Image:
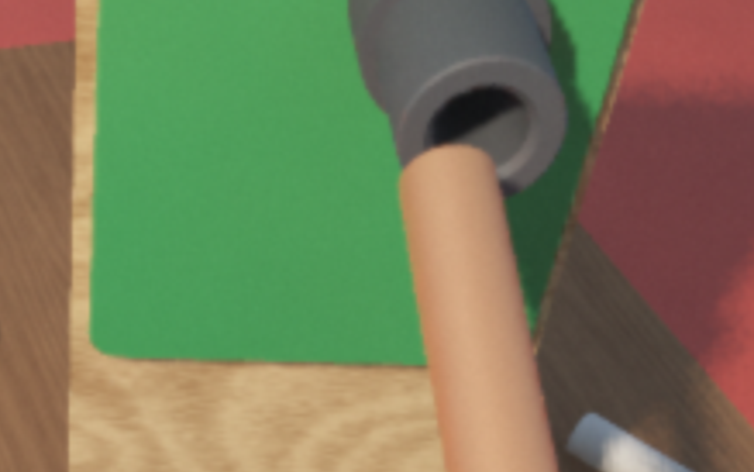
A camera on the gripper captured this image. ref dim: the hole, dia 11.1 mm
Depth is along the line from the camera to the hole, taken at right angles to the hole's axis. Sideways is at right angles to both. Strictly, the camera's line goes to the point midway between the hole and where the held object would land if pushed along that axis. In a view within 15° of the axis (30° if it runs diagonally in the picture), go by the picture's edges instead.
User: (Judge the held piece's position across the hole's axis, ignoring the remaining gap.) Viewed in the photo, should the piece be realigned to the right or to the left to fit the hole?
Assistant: Right
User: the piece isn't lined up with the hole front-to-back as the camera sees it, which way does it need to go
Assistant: back, away from the camera
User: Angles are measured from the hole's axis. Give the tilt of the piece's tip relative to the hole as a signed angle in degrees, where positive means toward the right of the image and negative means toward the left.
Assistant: +3.7°
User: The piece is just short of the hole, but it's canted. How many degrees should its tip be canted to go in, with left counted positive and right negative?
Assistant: +3.7°
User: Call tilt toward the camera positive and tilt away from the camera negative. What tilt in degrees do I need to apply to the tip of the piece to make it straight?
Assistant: -13.2°
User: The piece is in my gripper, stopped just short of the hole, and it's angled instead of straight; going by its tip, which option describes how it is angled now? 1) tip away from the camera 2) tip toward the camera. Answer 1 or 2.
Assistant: 2
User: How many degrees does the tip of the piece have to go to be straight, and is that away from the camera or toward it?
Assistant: 13.2°, away from the camera
